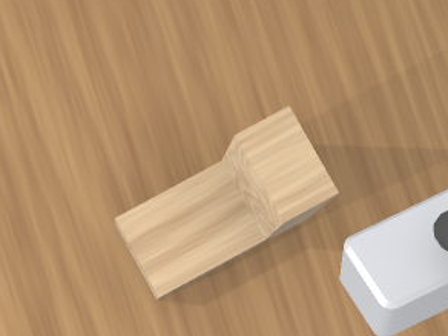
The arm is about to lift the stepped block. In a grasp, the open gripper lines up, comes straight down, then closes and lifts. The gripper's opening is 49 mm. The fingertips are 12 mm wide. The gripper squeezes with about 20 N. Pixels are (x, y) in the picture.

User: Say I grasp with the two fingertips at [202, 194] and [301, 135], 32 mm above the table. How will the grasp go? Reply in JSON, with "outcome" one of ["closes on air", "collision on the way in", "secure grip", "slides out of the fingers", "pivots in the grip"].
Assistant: {"outcome": "secure grip"}
